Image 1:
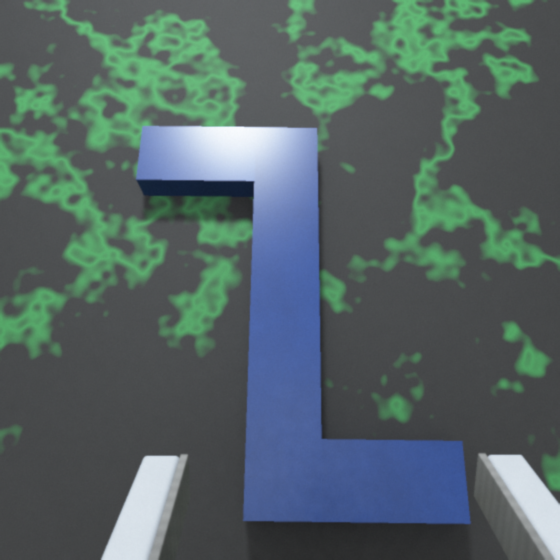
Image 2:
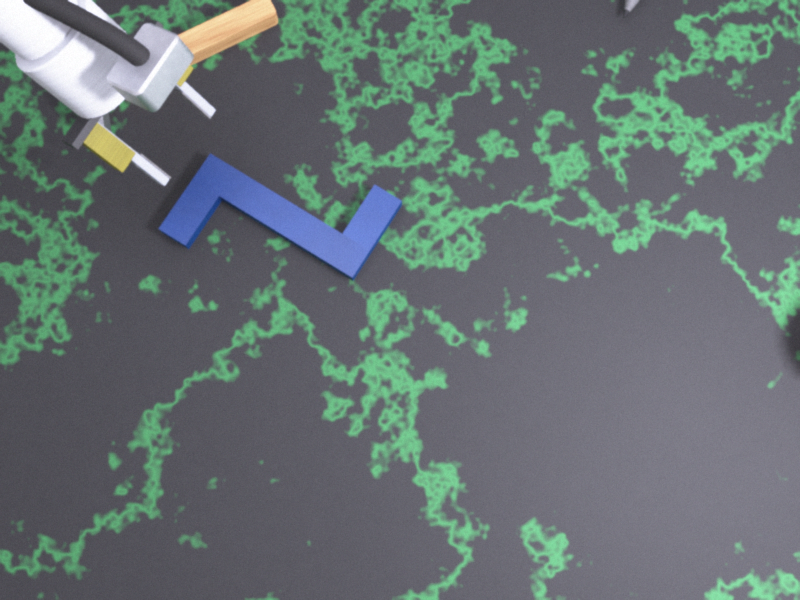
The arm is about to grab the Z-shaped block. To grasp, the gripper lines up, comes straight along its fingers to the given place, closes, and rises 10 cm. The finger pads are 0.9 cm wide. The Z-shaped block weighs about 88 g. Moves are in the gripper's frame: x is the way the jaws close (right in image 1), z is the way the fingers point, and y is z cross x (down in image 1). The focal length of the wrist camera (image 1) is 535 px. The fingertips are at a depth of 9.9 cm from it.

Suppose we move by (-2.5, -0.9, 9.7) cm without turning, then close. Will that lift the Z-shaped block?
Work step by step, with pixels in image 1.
Open fingertips: (163, 287) and (311, 287)
Their height above the table: 3.2 cm
Way in: clear.
Between the pads: nothing. They close 1.9 cm short of it.
Answer: No
